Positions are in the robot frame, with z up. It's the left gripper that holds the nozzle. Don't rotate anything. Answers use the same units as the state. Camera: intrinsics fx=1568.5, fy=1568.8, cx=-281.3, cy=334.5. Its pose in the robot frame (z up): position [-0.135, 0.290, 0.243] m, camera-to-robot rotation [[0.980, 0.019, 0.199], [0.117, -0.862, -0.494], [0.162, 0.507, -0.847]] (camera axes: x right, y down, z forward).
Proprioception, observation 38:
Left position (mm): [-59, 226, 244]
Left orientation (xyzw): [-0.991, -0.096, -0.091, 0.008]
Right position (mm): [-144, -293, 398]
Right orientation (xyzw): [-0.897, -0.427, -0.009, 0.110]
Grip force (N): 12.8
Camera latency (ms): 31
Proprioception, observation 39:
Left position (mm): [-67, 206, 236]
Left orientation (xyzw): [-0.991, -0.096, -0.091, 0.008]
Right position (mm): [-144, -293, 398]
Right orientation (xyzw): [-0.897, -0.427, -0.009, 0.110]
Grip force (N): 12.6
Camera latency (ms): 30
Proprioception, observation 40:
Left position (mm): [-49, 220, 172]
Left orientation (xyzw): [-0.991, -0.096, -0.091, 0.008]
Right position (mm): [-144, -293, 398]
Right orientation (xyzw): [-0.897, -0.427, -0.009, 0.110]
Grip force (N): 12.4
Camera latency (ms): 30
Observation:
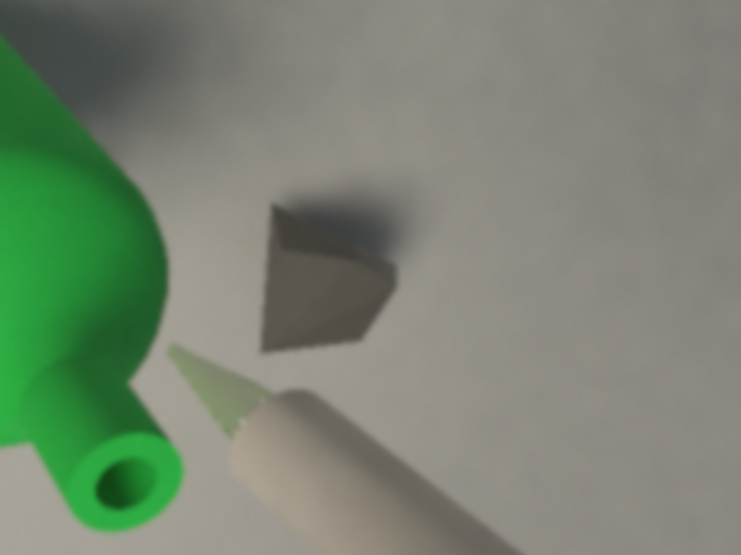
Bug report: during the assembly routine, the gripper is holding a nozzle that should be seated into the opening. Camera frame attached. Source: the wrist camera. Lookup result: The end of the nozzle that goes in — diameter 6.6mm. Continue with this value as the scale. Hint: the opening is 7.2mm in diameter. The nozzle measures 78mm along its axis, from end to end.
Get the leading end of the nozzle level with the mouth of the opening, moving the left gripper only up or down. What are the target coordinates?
[-49, 220, 163]
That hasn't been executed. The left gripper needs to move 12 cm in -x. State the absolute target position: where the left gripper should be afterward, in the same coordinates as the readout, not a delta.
[-169, 220, 172]
